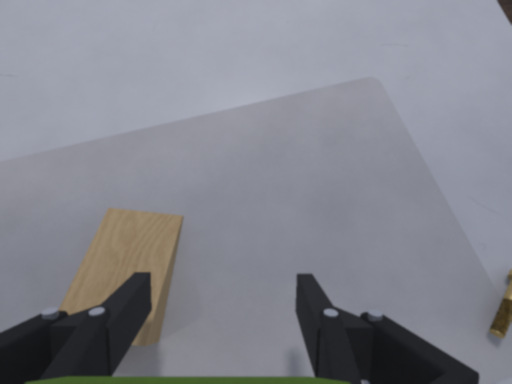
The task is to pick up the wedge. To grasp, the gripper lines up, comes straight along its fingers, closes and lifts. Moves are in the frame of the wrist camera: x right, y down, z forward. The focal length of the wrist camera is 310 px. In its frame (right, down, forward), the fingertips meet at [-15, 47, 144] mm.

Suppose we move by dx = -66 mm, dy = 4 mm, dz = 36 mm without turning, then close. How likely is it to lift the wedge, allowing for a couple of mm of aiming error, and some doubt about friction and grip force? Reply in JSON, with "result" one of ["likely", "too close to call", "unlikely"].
{"result": "likely"}

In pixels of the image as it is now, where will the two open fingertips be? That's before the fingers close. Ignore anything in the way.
[58, 278] and [175, 279]
